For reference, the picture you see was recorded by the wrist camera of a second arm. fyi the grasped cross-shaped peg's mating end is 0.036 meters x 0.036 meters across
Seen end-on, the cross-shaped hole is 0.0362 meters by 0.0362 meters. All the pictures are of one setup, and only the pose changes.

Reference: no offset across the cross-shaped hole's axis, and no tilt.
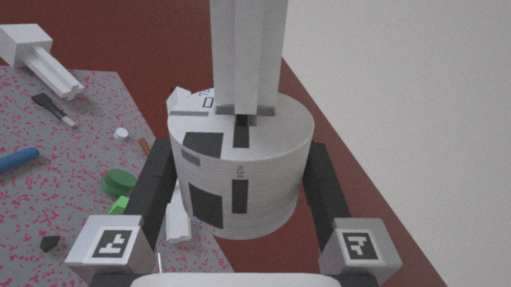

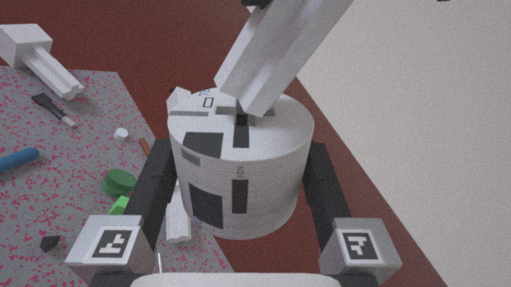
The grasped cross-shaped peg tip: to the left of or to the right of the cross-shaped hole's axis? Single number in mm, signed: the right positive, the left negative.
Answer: -1.6
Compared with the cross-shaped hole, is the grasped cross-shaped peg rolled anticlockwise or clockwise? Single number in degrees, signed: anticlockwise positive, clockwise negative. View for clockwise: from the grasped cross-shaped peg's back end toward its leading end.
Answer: +21
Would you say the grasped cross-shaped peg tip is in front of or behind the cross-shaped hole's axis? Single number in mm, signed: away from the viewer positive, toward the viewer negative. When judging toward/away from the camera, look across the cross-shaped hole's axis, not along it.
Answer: -4.1
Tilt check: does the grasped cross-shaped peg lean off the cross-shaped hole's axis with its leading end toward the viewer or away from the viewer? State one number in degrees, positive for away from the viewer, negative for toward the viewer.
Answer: 0
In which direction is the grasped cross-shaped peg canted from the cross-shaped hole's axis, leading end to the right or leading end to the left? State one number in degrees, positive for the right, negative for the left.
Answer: -31
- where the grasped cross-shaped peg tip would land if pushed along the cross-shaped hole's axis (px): (242, 113)
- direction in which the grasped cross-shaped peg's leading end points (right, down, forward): [-0.55, 0.68, 0.49]
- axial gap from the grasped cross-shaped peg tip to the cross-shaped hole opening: 11.5 mm

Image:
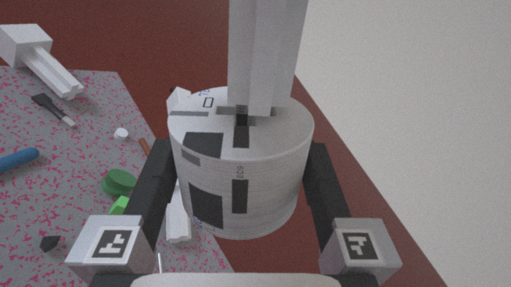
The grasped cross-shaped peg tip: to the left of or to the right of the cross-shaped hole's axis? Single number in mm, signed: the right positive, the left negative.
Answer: +7.1
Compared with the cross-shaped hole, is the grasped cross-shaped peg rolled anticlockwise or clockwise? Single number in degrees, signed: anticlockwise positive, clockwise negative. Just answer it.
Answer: +1
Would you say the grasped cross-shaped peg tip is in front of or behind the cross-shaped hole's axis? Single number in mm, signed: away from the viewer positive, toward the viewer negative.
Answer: -0.3
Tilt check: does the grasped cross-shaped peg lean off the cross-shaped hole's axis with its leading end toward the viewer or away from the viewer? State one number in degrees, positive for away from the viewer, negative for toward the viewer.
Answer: 0
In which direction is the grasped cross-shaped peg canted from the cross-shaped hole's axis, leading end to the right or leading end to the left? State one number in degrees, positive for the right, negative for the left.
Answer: -2
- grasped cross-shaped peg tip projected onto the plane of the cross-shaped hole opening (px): (256, 110)
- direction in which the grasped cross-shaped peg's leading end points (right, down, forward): [-0.08, 0.80, 0.60]
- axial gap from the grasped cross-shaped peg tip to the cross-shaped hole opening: 6.5 mm

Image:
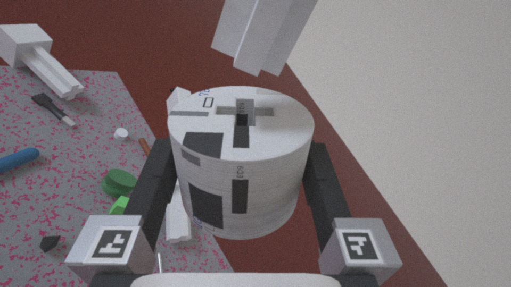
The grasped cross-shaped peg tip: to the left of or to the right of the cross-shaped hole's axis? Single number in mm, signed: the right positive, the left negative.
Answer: -0.5
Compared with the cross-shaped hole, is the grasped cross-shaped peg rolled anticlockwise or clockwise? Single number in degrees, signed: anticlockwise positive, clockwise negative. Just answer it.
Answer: -1
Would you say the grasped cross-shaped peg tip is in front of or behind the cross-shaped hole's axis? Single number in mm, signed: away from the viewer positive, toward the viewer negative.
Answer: -8.7
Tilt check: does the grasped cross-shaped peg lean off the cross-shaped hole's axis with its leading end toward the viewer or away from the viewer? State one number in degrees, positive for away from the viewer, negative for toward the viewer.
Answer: +2
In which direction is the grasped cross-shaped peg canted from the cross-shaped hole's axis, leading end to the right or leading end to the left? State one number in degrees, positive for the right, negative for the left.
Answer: -21
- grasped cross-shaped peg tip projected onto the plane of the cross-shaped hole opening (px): (244, 116)
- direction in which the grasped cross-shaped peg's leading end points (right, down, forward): [-0.40, 0.72, 0.57]
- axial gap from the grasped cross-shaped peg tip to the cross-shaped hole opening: 34.0 mm
